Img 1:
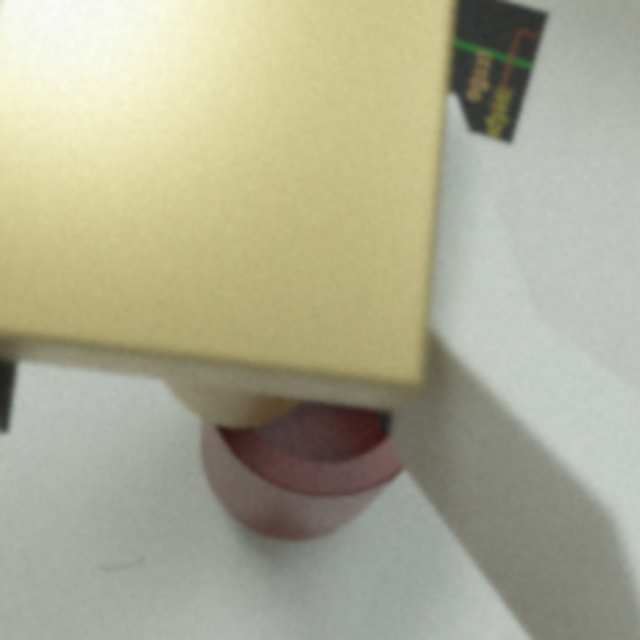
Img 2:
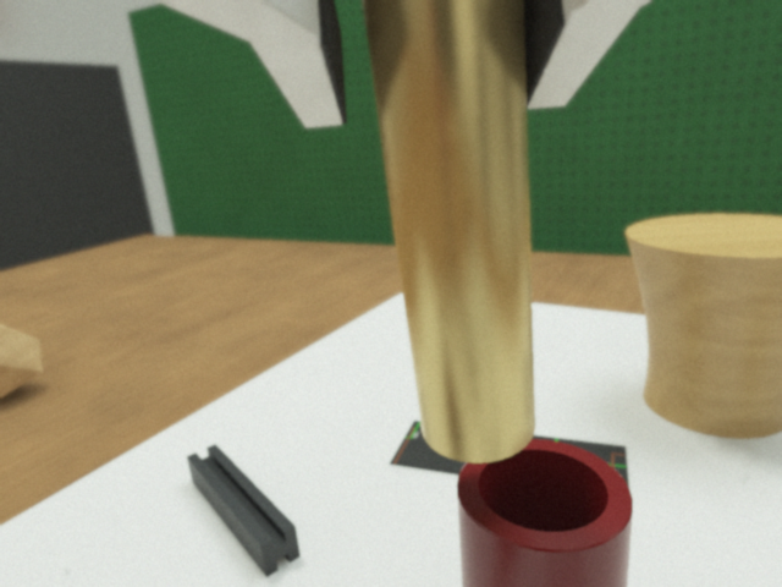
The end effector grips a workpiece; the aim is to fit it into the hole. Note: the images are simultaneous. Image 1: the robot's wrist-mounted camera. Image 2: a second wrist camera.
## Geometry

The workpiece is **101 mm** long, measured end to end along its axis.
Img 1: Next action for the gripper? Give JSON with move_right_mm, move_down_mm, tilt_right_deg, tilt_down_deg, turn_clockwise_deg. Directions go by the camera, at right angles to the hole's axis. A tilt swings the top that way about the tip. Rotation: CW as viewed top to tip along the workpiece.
{"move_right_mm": 13.4, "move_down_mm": 0.9, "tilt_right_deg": 3, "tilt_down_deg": -7, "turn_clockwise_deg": 0}

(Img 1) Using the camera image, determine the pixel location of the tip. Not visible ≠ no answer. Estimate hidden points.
(238, 342)

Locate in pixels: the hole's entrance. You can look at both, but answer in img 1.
(322, 373)

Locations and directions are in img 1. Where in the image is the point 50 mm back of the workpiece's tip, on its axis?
(229, 276)

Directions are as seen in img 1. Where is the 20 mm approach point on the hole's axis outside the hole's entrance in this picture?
(336, 339)

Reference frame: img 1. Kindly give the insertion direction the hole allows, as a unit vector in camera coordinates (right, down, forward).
[0.00, 0.39, 0.92]

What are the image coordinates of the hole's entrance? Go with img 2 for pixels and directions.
(541, 486)

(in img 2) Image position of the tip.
(478, 430)

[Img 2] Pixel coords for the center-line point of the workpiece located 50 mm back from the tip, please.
(459, 205)

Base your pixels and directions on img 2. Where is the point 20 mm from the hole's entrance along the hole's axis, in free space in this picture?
(541, 406)

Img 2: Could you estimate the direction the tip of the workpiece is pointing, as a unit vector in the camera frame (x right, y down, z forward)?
[0.14, 0.90, 0.42]

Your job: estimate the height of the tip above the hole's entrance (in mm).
15 mm

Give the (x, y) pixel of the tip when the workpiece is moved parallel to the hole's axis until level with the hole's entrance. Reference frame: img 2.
(480, 487)

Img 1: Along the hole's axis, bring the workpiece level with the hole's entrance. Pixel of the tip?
(235, 367)

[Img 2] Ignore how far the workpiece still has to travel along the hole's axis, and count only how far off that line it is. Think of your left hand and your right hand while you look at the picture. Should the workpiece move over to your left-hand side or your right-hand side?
It should move over to the right-hand side.

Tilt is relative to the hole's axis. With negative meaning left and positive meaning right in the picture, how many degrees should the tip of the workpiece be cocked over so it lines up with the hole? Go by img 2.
-2°

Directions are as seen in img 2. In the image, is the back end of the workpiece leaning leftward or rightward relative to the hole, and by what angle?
Leftward, 2°
